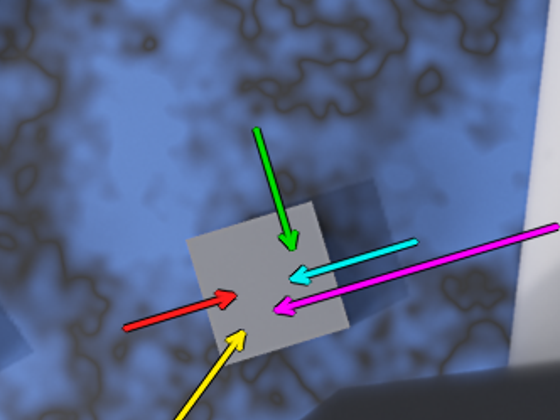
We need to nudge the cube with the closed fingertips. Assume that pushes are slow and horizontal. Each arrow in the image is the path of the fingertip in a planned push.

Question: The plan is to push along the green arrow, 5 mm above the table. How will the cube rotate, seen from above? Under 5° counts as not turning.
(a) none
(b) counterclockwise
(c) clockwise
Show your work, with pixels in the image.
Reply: The push goes from (256, 129) to (292, 247).
In the image, it goes mostly down.
The center of mass is at (271, 285).
The push's line passes right of the center of mass.
Pushing down, right of the center of mass, turns it clockwise.
Answer: c
